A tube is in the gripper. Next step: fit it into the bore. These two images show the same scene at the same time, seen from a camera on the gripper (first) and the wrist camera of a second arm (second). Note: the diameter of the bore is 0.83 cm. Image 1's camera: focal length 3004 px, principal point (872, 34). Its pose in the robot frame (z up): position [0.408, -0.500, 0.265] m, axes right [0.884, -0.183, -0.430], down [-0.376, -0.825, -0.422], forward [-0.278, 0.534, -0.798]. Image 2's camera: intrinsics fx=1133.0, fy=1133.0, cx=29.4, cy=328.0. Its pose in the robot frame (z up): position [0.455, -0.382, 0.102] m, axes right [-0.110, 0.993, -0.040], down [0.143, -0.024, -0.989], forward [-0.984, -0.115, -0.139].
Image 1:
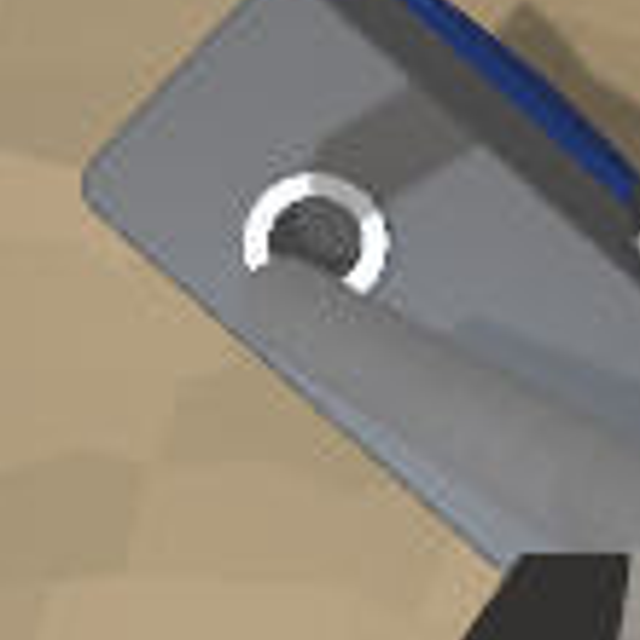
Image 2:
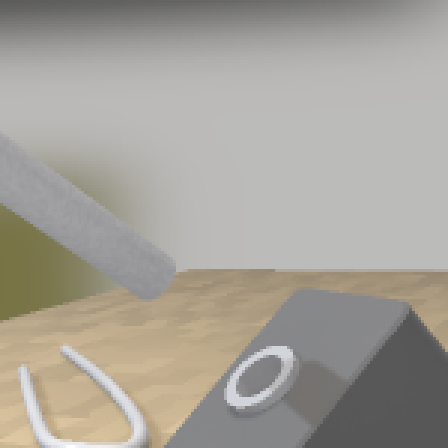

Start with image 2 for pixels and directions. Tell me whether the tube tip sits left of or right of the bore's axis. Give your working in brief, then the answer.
Leading end at (155, 277), bore at (258, 376)
Gap along the axis ≈ 22.7 mm
Pushed straight in, it lands at (247, 380)
Its miss has a component of 11.7 px left
Scale that way ≈ 6.73 px/mm
Offset = 11.7 / 6.73 = 1.7 mm
Answer: Left
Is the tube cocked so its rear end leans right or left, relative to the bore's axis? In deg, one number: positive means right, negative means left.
-10
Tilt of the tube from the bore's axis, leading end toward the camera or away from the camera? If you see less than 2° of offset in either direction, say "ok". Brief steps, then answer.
If it were straight, the tube would be seen about 66° from end-on
It's seen about 50° from end-on
Its rear end leans 66 - 50 = 16° toward the camera, so its leading end points away from the camera
Answer: Away
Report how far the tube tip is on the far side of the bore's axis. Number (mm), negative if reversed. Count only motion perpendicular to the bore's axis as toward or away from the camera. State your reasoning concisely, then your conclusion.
Leading end at (155, 277), bore at (258, 376)
Gap along the axis ≈ 22.7 mm
Pushed straight in, it lands at (247, 380)
Its miss has a component of 3.9 px away from the camera
Scale that way ≈ 3.44 px/mm
Offset = 3.9 / 3.44 = 1.1 mm
Answer: 1.1
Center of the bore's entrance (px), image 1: (315, 242)
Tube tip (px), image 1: (284, 302)
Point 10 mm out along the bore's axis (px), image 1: (303, 257)
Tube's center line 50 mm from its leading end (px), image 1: (466, 413)
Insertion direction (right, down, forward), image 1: [-0.08, -0.05, 1.00]
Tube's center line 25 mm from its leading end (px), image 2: (34, 192)
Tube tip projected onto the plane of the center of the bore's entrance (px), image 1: (313, 266)
